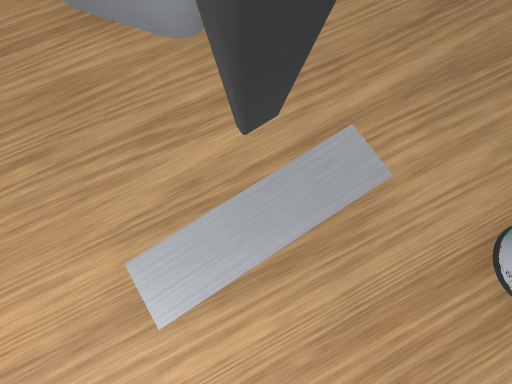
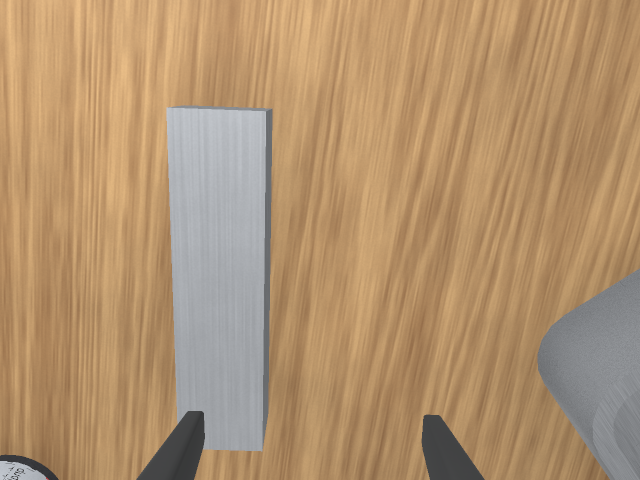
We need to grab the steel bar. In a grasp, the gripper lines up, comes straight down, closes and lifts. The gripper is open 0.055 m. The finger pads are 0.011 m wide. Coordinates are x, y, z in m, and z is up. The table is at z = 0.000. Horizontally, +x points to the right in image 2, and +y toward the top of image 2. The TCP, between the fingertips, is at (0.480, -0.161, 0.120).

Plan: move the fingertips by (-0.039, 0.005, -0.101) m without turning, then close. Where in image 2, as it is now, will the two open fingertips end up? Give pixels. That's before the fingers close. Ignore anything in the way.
(159, 276) and (289, 278)

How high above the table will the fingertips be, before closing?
0.019 m

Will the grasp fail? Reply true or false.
false
